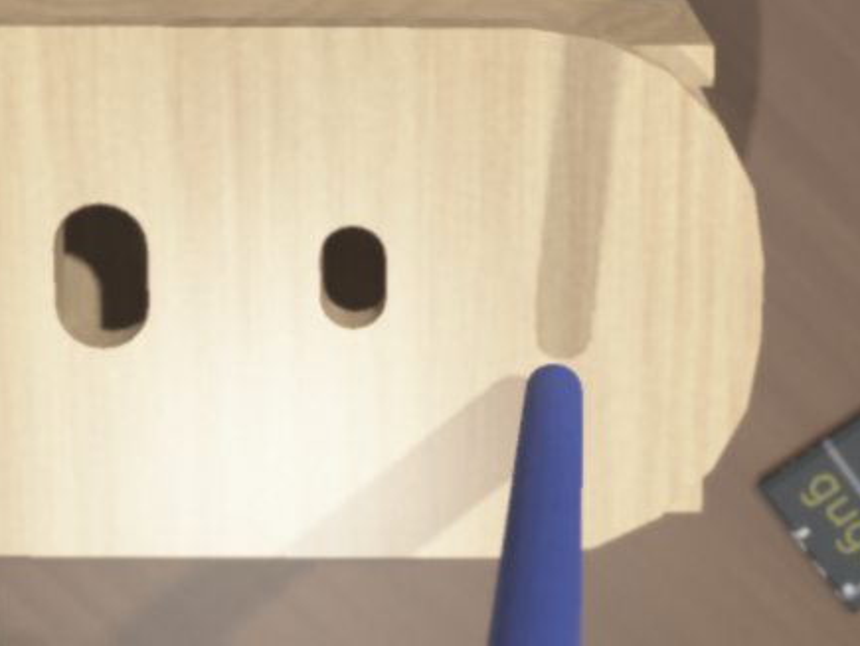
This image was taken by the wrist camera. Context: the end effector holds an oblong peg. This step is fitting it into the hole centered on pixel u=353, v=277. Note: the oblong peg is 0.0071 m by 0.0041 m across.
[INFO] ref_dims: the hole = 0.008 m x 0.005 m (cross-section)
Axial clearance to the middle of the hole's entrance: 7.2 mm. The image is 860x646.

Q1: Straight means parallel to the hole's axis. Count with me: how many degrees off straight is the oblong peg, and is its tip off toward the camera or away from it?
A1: 12 degrees, away from the camera.
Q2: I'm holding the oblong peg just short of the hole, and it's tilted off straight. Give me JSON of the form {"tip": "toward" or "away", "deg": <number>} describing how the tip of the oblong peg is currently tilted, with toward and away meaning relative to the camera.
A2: {"tip": "away", "deg": 12}
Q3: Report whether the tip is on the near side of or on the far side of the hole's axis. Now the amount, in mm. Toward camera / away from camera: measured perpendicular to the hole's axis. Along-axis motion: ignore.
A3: far side, 7.0 mm
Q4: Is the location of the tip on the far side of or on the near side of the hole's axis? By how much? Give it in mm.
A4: far side, 7.0 mm
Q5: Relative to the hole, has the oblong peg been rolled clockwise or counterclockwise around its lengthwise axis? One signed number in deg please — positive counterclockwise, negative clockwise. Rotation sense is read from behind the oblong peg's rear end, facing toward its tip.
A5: 0
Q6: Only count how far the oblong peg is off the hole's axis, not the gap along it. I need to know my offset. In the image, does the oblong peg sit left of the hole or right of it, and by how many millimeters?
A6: Right of it, 14.4 mm
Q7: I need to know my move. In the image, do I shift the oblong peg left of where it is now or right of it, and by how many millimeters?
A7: Left of it, 14.4 mm
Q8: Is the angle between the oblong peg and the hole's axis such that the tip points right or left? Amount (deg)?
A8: right, 4°
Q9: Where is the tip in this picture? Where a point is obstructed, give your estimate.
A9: [553, 414]
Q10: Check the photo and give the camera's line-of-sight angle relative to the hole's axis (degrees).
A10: 22°
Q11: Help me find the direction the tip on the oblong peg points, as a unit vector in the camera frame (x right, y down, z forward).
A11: [0.08, 0.05, 1.00]
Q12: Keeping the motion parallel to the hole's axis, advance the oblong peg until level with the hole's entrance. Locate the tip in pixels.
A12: [548, 369]
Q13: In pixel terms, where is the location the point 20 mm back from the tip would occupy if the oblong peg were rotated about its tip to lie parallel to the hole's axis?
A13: [573, 573]
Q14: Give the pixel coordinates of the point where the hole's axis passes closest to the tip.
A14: [346, 317]
